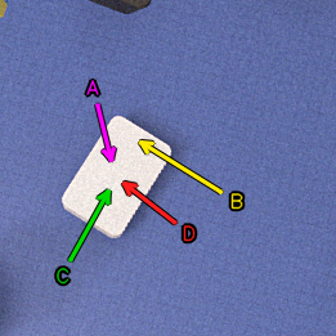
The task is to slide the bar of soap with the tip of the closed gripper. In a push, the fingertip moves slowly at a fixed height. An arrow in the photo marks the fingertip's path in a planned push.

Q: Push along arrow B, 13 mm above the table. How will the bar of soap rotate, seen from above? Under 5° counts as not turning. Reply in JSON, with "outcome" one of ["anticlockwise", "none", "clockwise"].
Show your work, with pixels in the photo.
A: The push goes from (220, 191) to (141, 142).
In the photo, it goes mostly left.
The center of mass is at (116, 177).
The push's line passes above the center of mass.
Pushing left, above the center of mass, turns it counterclockwise.
Answer: {"outcome": "anticlockwise"}
